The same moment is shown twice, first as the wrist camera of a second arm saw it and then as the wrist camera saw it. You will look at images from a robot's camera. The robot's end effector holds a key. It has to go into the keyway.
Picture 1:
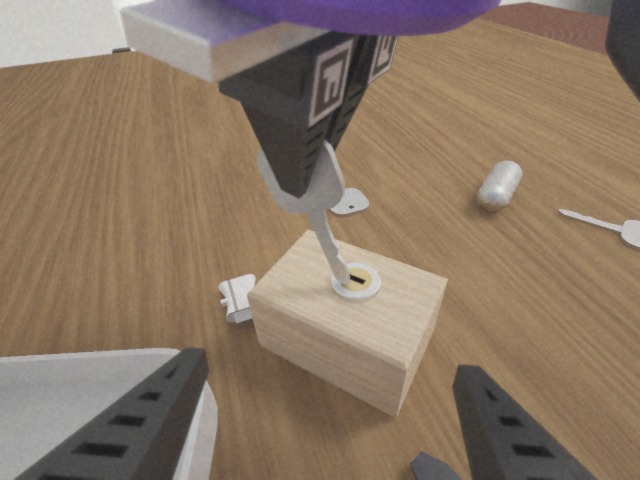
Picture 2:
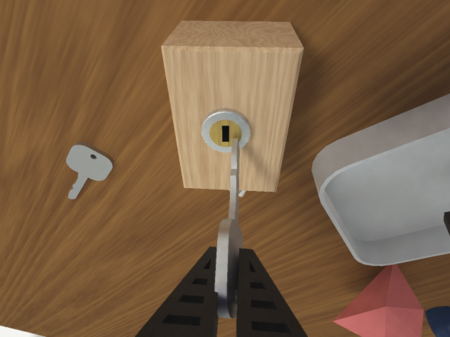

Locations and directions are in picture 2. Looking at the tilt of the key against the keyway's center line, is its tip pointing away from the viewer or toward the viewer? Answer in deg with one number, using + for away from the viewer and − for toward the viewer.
-21
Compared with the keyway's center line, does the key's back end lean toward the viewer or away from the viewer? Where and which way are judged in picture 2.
away
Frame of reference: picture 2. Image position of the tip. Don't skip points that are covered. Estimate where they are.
(235, 139)
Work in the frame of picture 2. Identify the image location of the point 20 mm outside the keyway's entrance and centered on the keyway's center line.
(221, 167)
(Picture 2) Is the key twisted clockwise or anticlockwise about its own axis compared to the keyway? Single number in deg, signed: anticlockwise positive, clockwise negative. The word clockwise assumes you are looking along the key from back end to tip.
11
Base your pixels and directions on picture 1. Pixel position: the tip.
(346, 282)
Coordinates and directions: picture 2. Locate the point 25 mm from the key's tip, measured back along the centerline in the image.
(233, 199)
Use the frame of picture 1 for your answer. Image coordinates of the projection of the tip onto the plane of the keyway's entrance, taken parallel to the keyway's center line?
(346, 284)
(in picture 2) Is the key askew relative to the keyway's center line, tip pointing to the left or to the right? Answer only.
left
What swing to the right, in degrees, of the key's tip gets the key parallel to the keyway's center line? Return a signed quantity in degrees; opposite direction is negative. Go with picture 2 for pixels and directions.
2
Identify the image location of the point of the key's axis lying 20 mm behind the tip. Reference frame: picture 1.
(329, 241)
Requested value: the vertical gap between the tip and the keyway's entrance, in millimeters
1.1
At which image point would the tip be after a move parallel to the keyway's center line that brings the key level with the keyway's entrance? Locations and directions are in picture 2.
(235, 138)
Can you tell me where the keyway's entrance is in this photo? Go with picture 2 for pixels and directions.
(225, 133)
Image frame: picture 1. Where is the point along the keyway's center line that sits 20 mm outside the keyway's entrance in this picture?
(357, 241)
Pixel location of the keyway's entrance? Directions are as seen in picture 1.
(355, 279)
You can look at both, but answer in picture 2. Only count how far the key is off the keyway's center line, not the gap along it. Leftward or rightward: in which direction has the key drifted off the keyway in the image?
Rightward
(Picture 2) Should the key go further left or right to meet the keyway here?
left
